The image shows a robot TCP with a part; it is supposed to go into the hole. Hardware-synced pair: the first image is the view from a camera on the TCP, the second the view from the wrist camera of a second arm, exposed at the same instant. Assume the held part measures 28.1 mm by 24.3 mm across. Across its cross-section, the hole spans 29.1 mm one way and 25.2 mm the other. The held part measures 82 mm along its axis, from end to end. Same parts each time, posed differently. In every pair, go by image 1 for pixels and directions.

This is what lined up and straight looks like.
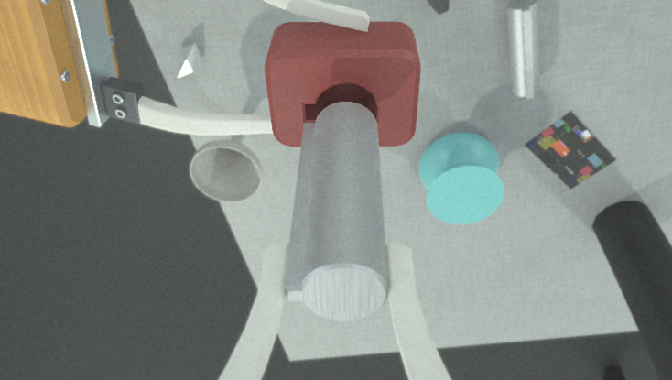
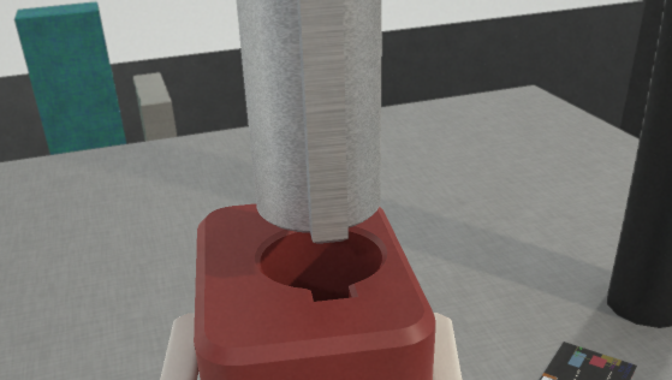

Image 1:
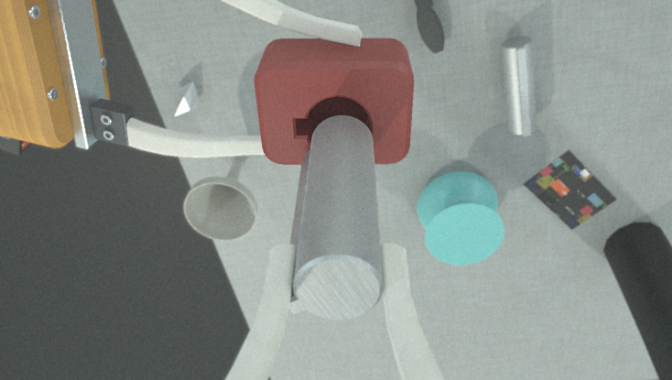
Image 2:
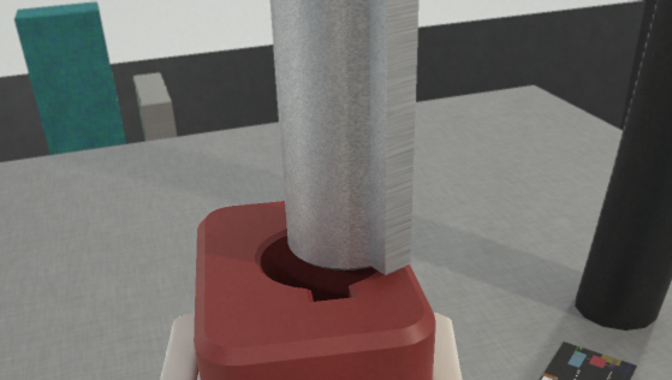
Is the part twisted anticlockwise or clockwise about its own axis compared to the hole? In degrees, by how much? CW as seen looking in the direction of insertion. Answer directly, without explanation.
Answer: 28 degrees anticlockwise
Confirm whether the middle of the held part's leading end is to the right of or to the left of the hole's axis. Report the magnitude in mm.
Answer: 1.8 mm right

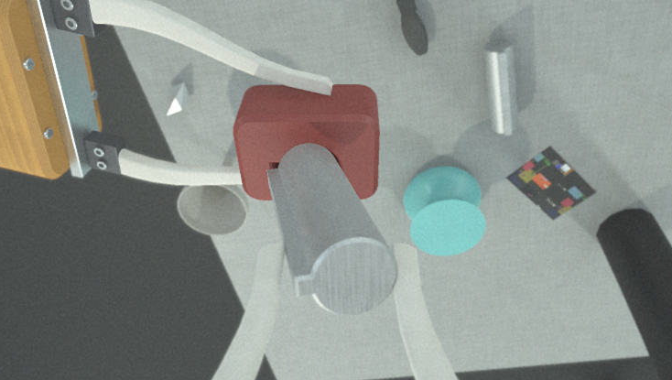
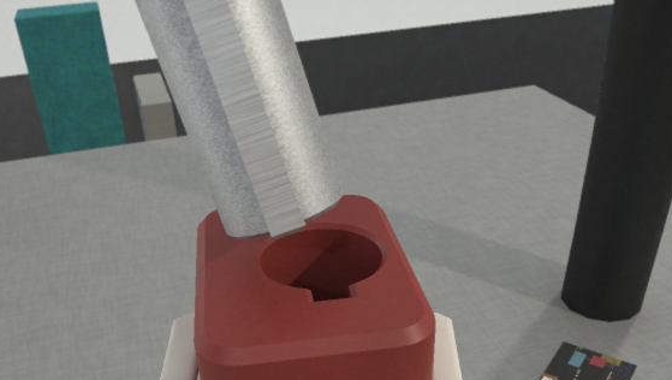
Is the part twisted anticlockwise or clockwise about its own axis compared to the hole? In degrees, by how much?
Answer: 0 degrees
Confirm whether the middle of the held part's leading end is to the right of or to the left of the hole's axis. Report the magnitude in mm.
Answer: 1.5 mm left

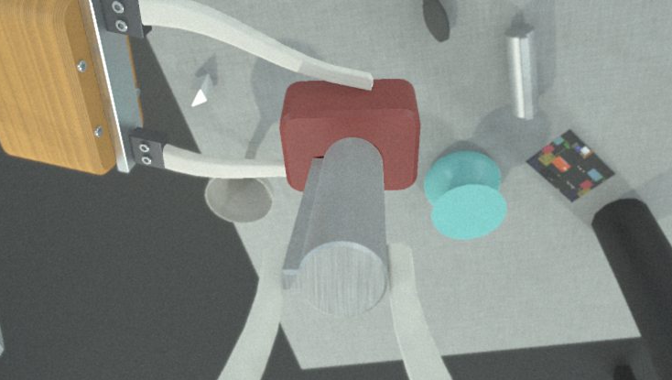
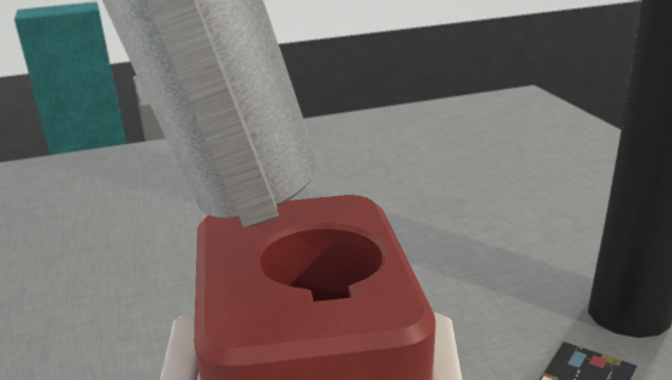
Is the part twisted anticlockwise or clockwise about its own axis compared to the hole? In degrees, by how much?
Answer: 1 degree clockwise
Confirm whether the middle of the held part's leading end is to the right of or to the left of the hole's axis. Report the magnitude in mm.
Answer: 0.4 mm left

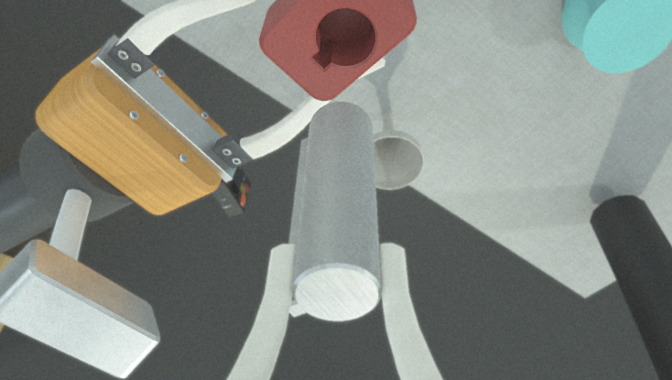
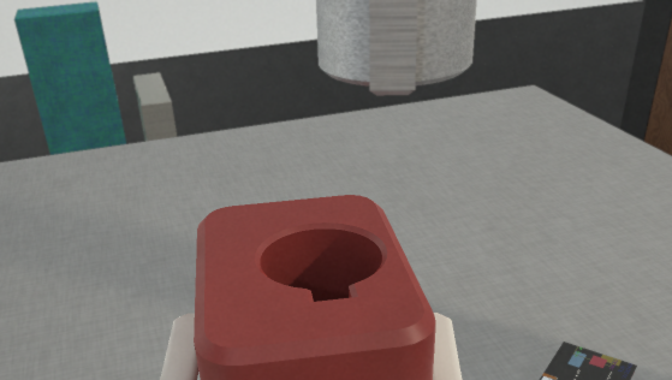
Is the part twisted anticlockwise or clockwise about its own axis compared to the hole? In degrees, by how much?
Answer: 14 degrees clockwise
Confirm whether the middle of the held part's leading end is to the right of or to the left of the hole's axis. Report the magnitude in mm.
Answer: 1.0 mm left
